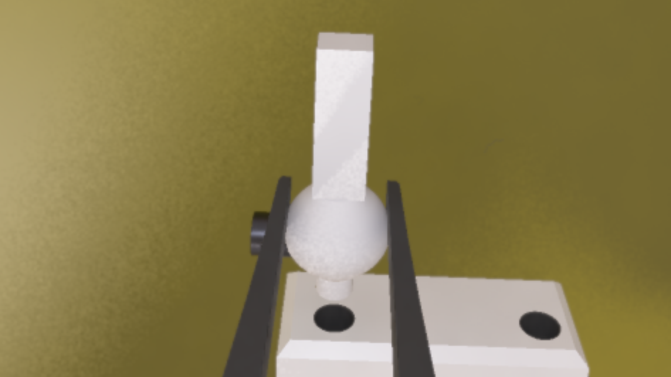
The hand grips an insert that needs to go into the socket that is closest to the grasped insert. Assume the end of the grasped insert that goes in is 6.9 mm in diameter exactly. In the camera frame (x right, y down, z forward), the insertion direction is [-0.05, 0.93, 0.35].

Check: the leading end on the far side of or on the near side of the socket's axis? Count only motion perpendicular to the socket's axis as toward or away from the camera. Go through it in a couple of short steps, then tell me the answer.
Leading end at (334, 289), socket at (334, 317)
Gap along the axis ≈ 8.8 mm
Pushed straight in, it lands at (332, 326)
Its miss has a component of 8.8 px to the near side
Scale that way ≈ 3.58 px/mm
Offset = 8.8 / 3.58 = 2.5 mm
Answer: near side
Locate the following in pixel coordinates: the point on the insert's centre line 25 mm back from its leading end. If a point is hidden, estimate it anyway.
(339, 173)
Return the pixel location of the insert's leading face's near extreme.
(333, 301)
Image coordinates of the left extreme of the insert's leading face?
(315, 288)
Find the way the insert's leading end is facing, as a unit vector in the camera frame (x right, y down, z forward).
[-0.05, 0.93, 0.35]
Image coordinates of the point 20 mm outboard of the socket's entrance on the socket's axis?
(338, 230)
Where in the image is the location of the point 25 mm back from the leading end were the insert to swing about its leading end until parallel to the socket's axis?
(339, 173)
